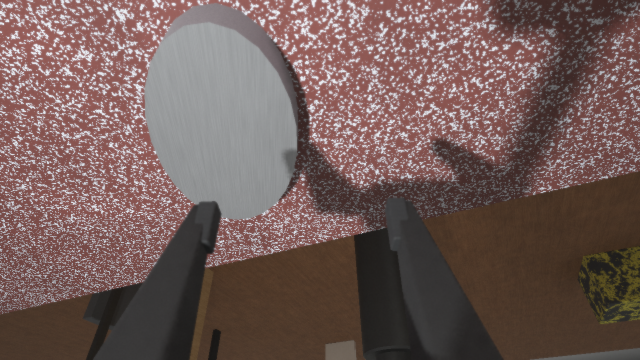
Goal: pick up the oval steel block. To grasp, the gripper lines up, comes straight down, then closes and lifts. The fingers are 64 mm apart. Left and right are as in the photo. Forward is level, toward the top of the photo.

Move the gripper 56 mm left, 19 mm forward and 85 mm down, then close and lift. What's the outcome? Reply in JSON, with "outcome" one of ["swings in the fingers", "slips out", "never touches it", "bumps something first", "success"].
{"outcome": "bumps something first"}

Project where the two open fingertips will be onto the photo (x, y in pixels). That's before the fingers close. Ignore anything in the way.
[127, 46] and [256, 43]

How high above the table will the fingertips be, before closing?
4 mm

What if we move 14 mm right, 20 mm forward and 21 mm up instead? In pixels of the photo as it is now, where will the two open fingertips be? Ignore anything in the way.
[241, 223] and [450, 219]

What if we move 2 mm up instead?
[218, 212] and [386, 209]
